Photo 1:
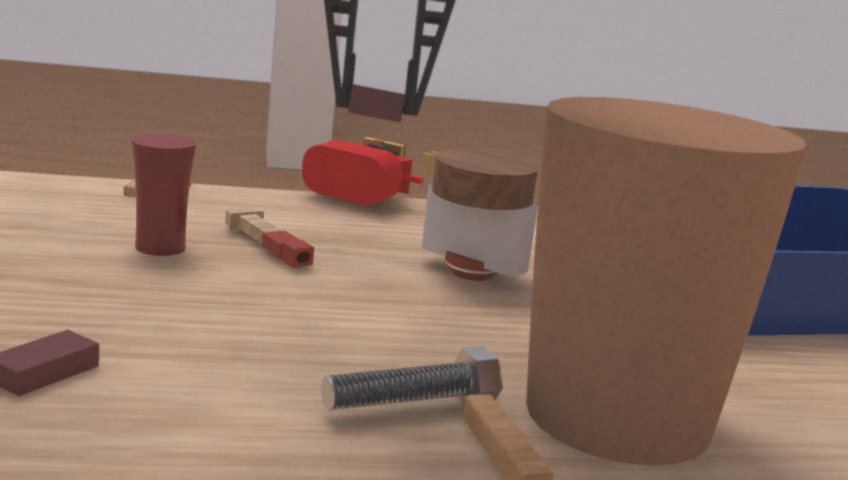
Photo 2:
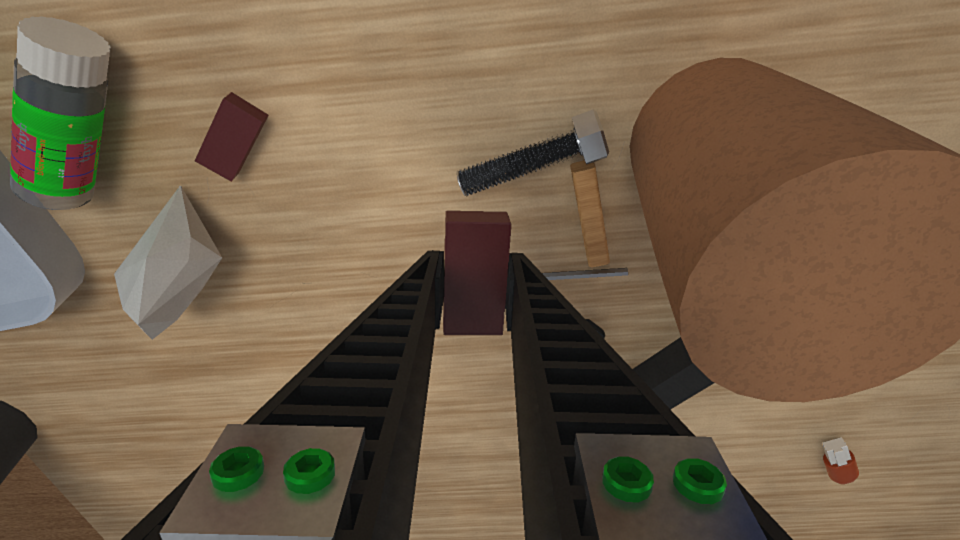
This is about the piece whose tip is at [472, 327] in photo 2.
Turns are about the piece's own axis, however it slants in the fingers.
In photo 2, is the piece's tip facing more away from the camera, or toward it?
away
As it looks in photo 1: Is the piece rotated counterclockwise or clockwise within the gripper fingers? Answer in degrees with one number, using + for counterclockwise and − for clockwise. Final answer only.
-5
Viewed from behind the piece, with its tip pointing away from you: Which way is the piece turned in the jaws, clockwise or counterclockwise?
counterclockwise
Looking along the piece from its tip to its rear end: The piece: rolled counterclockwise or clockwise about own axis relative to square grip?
clockwise
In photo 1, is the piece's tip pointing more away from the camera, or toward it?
toward
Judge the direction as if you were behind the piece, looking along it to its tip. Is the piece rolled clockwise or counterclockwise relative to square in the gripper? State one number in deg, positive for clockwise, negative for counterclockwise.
-5
